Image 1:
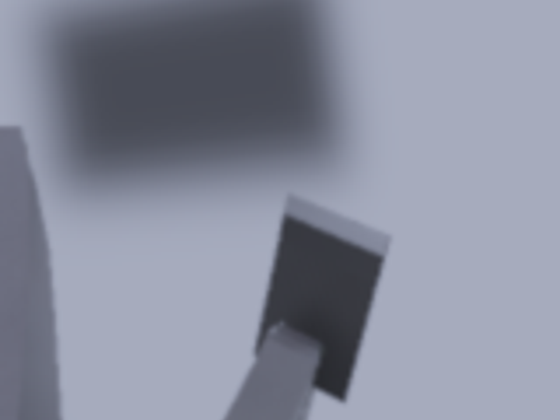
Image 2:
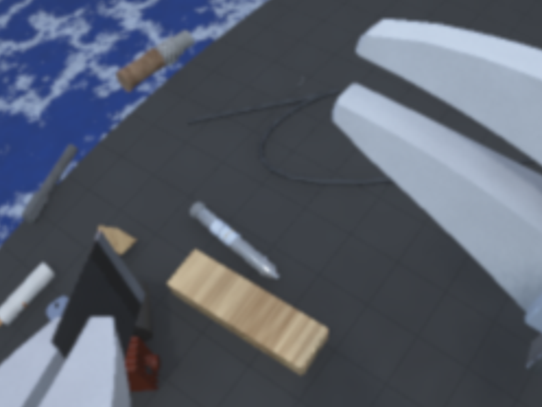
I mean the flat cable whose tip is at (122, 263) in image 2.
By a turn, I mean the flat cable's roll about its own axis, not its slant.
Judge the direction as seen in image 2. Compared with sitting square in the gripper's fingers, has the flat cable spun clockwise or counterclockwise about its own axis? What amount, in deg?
counterclockwise, 17 degrees
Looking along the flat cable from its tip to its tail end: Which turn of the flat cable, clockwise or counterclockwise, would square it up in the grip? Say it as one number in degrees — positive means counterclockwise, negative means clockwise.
17
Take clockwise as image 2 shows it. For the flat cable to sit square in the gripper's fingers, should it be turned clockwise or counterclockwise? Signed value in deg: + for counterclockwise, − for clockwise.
-17
